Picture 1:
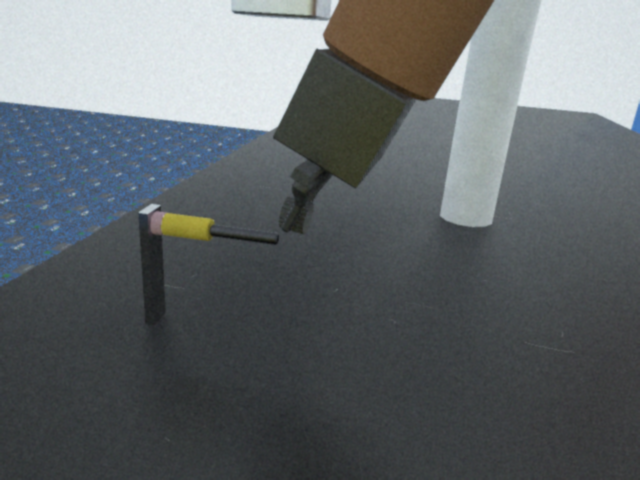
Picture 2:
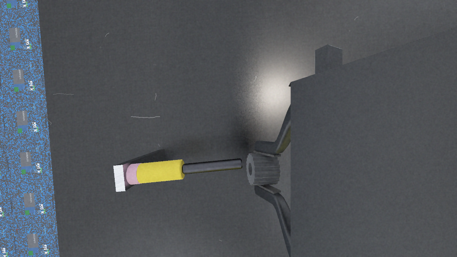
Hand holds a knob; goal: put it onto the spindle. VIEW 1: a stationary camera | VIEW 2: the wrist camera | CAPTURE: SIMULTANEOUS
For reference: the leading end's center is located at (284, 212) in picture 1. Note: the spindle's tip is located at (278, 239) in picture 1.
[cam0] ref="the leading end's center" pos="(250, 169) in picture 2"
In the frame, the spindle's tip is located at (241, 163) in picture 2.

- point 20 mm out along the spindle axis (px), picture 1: (310, 243)
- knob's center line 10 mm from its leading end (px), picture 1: (300, 216)
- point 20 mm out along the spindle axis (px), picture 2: (270, 160)
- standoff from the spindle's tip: 3 mm
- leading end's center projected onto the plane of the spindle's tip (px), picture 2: (244, 169)
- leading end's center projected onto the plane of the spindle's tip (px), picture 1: (279, 211)
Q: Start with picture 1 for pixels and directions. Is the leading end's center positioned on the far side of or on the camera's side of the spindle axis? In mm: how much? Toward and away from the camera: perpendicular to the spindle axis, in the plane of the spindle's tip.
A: camera's side, 6 mm
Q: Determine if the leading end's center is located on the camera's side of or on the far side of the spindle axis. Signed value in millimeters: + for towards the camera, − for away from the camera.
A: 6
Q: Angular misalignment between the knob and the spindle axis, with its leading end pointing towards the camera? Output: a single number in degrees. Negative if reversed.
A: -2.5
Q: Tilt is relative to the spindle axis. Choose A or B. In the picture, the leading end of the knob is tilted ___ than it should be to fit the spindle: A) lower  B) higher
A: B
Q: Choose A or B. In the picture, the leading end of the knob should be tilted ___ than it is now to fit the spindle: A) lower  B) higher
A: A
